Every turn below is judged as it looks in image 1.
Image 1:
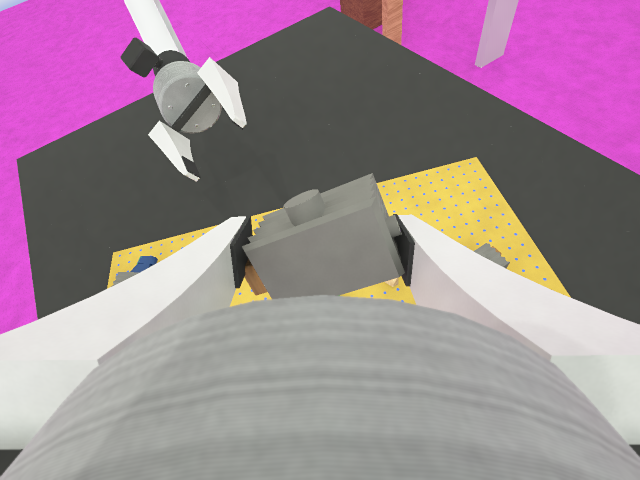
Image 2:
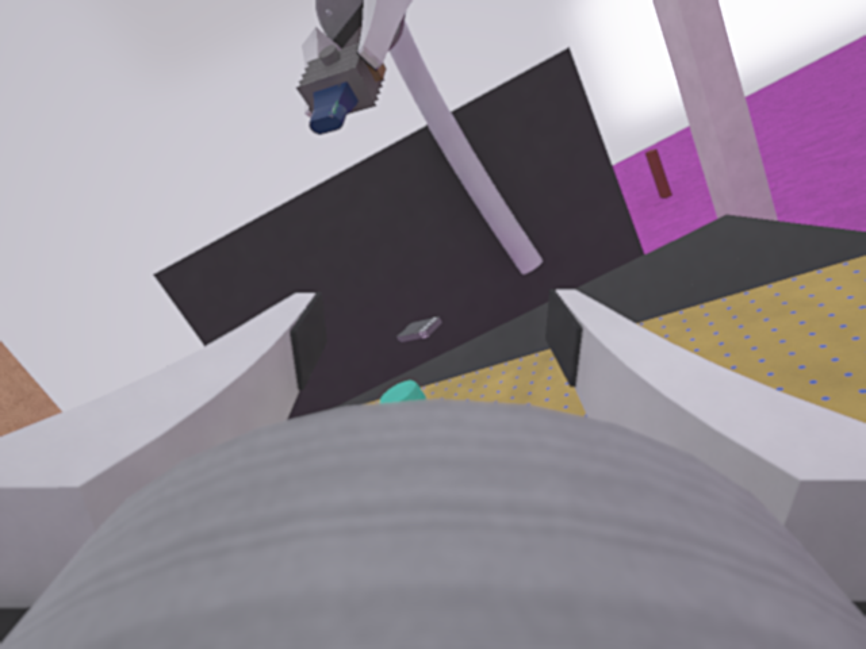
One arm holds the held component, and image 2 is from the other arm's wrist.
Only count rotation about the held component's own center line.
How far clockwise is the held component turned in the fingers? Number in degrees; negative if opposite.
-23
